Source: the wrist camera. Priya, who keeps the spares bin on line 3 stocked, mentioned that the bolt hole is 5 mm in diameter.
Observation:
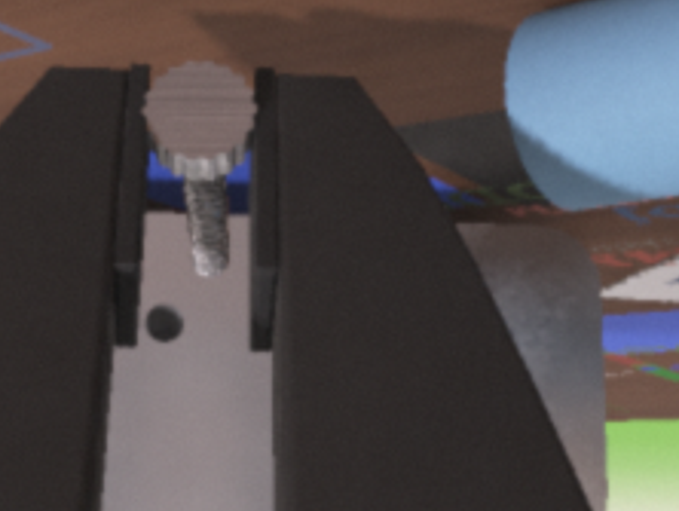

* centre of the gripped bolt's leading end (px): (210, 259)
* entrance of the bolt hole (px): (164, 322)
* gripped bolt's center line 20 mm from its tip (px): (204, 176)
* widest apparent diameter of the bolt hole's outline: 39 px
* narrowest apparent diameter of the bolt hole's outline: 38 px
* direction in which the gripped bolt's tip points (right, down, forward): [0.04, 0.44, 0.90]
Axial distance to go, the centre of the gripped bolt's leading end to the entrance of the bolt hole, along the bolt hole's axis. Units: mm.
Can't tell exactly when looking along the axis: probably 36 to 58 mm. A look from the side would help.
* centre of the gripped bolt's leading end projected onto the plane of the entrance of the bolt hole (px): (205, 321)
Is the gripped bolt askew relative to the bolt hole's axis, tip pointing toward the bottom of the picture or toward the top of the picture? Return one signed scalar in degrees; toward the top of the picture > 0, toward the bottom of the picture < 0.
-11
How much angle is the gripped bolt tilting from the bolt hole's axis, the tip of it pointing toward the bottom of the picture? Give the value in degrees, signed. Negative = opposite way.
11
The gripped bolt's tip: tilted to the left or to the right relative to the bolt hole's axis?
right
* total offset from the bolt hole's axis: 5.3 mm
